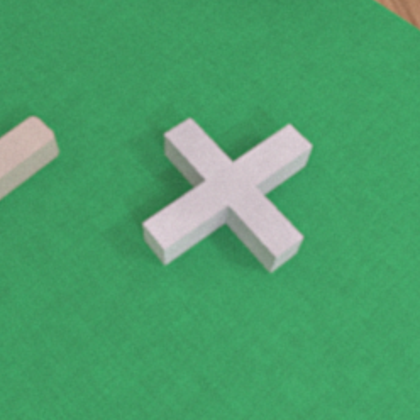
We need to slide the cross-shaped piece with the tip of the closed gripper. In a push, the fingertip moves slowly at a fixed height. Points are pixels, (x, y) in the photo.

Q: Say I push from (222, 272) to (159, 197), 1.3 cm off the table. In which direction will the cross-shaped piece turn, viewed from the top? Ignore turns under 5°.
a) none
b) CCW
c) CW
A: c
